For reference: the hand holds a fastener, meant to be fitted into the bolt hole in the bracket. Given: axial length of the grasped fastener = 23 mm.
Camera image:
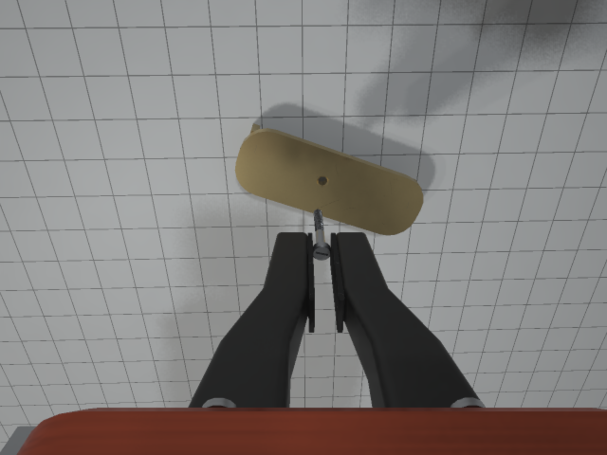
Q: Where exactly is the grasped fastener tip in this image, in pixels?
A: (317, 212)
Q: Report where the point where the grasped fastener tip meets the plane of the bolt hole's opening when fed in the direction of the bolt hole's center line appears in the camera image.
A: (314, 184)
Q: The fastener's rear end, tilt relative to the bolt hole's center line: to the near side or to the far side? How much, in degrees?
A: far side, 6°
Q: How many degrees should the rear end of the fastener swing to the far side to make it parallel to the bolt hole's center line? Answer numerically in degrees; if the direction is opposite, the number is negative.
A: -6
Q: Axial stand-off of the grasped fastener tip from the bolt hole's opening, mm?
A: 24.8 mm
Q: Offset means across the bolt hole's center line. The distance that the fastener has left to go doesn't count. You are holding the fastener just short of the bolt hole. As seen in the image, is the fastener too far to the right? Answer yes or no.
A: No
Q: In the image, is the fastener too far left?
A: Yes
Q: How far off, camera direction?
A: 0.7 mm too far from the camera.
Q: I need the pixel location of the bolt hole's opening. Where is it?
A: (322, 181)
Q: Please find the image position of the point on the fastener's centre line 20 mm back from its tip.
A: (321, 247)
